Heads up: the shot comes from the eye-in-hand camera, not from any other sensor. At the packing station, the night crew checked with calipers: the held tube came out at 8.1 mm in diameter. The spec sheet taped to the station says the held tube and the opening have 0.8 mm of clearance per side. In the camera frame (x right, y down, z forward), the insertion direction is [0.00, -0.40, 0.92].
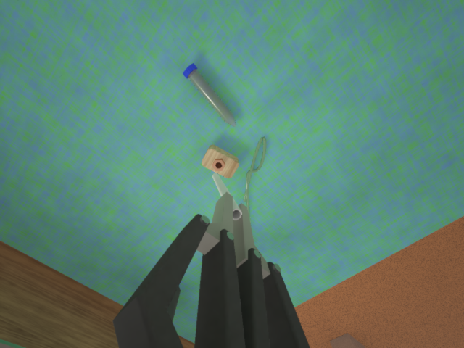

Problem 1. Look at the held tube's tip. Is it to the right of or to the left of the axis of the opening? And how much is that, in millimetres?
1.5 mm left
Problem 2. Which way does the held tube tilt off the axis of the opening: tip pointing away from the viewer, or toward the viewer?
Away
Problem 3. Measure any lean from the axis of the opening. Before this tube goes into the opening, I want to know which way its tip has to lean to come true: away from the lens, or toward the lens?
Toward the lens
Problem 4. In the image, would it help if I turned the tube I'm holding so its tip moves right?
Yes
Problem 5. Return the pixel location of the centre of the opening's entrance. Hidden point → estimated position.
(218, 165)
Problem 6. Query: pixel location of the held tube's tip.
(215, 176)
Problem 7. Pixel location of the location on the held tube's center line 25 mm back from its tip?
(217, 180)
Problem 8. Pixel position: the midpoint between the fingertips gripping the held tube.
(232, 204)
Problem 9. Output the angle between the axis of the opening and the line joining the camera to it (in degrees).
21.4
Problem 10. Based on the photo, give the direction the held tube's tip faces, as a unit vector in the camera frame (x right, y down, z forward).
[-0.19, -0.19, 0.96]
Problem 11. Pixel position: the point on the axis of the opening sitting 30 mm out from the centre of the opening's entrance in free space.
(217, 173)
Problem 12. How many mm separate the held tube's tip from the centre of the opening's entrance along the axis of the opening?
Can't tell exactly at this size: roughly 27 to 57 mm. A closer look would settle it.
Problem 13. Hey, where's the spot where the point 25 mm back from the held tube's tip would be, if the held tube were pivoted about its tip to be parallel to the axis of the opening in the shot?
(213, 184)
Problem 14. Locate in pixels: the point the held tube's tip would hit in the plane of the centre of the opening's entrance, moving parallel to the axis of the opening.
(217, 164)
